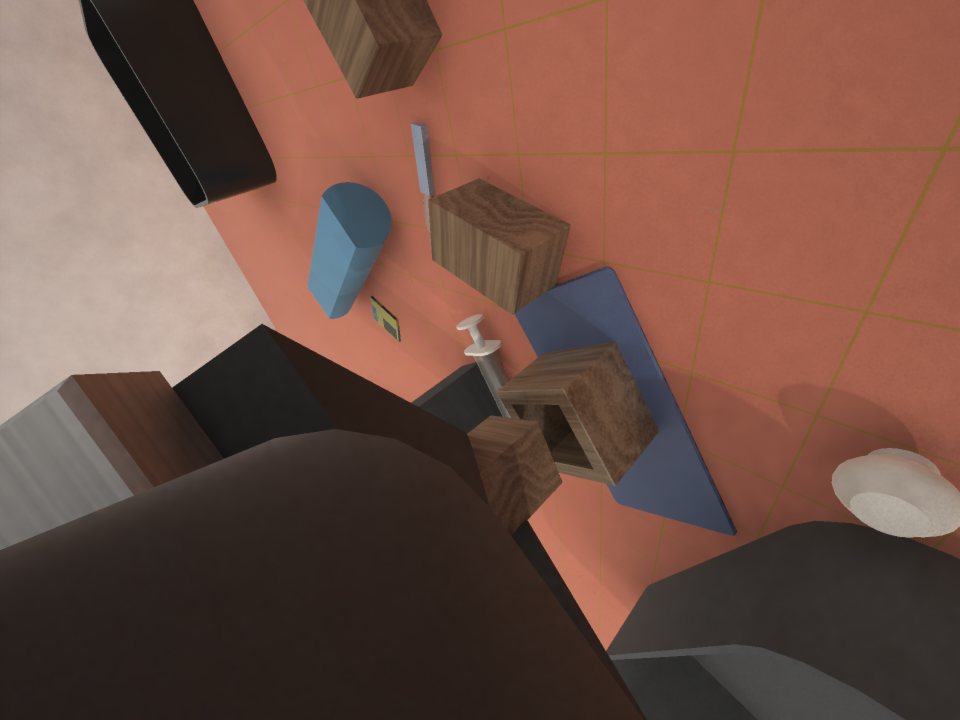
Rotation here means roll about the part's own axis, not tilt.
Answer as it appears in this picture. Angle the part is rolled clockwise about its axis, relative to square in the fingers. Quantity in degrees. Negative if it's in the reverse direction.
+18

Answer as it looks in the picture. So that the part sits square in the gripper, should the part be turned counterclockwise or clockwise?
counterclockwise
